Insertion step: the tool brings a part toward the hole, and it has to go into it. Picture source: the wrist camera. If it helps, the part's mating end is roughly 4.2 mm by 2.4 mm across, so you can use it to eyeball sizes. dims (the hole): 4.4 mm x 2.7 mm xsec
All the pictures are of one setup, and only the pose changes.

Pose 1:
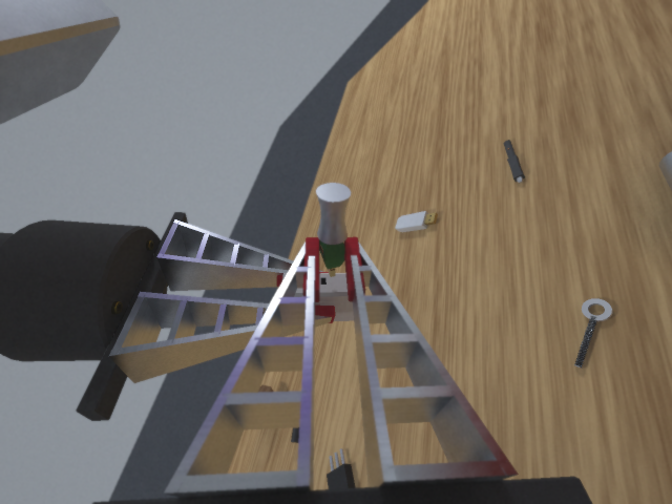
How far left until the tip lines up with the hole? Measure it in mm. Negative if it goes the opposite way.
3.8
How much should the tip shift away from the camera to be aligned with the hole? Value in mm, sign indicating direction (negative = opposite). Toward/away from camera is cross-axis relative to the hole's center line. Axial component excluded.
-0.2
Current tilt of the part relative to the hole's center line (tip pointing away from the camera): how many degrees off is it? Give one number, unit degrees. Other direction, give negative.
-2
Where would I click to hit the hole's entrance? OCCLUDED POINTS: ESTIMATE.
(323, 281)

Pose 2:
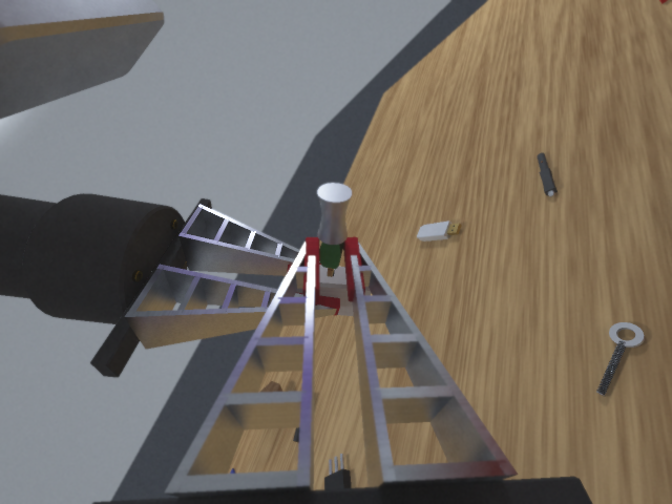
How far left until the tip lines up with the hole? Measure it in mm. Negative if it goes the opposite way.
-0.5
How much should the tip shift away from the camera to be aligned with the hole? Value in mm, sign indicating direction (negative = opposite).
4.0
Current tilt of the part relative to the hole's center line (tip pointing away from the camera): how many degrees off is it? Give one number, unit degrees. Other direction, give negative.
0
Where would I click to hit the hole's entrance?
(331, 272)

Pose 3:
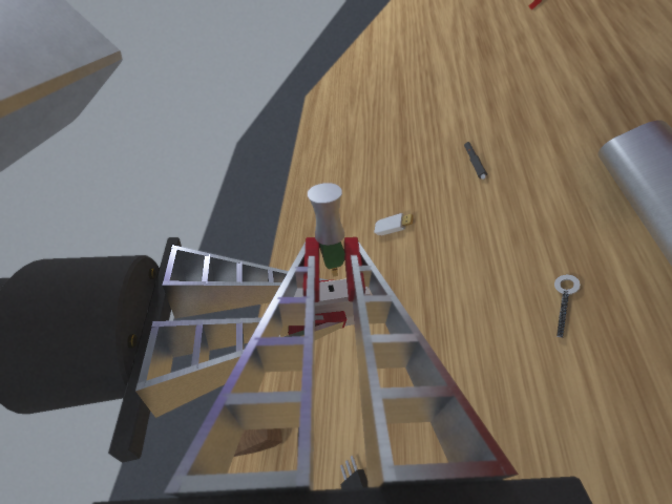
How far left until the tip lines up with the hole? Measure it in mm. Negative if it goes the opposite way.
1.4
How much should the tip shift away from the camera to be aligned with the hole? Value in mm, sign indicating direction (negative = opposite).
0.5
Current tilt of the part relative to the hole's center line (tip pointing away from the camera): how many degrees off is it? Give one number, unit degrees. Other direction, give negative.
1
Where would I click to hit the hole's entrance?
(331, 288)

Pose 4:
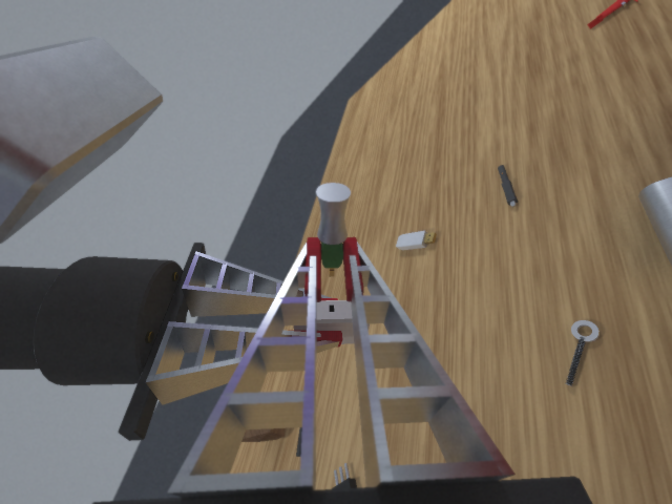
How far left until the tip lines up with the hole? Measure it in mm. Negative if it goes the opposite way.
-0.6
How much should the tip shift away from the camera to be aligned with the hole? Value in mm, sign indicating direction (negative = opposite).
-1.7
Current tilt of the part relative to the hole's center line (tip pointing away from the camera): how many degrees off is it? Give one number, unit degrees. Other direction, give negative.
0
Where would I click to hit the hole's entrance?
(331, 308)

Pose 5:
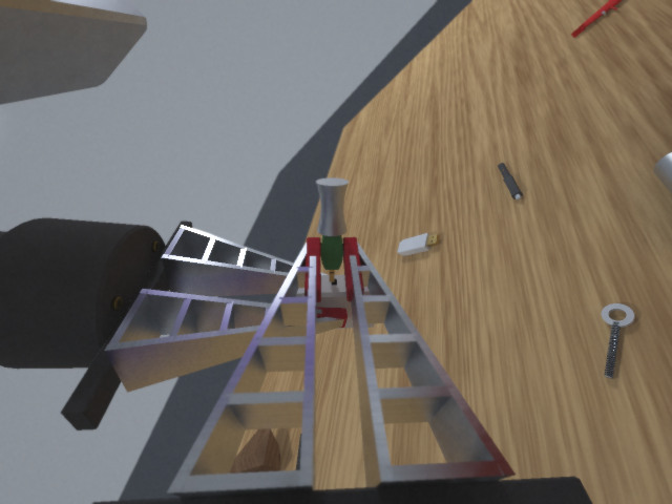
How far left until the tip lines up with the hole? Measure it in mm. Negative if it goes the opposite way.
-1.1
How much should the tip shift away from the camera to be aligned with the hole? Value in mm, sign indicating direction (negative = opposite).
1.2
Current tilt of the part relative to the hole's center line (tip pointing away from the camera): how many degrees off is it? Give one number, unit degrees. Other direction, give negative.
-10
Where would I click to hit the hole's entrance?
(334, 281)

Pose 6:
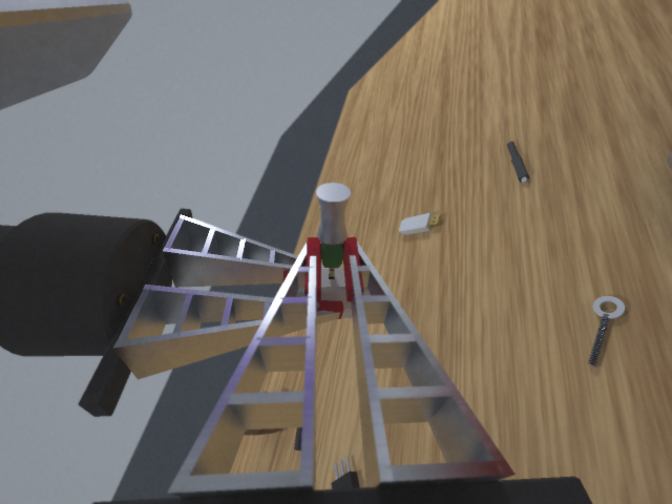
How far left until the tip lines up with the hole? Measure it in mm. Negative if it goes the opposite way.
0.0
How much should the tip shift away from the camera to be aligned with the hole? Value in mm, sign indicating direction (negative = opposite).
0.0
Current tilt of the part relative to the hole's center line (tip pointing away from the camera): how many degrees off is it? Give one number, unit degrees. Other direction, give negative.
0
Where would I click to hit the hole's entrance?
(331, 275)
